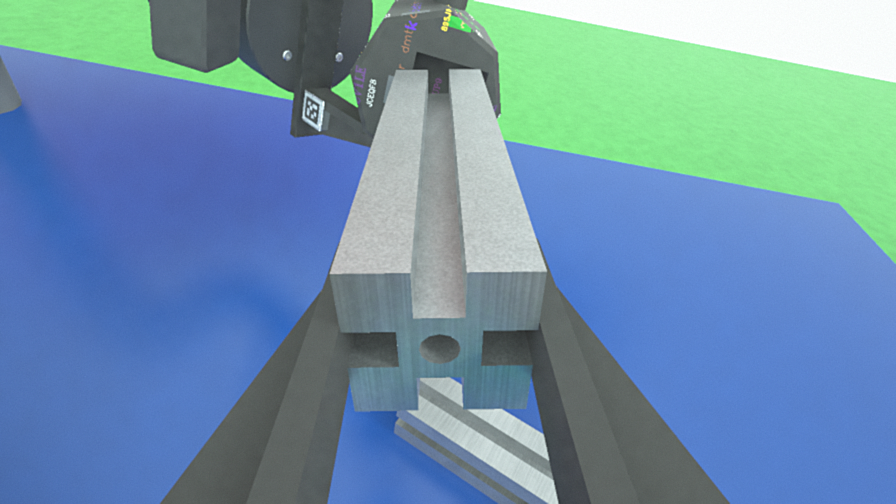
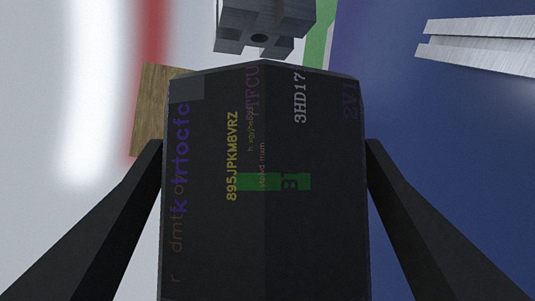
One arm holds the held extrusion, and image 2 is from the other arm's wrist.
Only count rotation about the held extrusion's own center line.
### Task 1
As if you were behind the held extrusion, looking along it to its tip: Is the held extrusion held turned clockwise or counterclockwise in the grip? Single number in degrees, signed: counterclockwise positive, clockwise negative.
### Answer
0
